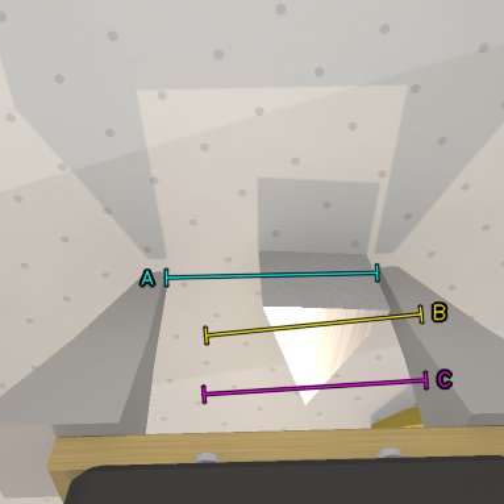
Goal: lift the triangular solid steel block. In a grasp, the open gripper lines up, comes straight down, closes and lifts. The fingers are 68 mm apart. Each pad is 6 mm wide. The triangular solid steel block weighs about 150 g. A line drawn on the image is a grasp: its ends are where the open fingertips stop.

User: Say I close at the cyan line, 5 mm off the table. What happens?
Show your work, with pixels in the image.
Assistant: Open fingertips: (166, 277) and (377, 272)
Way in: clear.
The fingers overlap it by 18 mm from their tips.
Width at the pads: 34 mm
Once gripped, the pads press on it about 5° from head-on.
Weight: about 150 g
Center of mass: (312, 313), 10 mm horizontally from the middle of where it's gripped
The pads can hold that.
Answer: It's held firmly, and lifts cleanly.
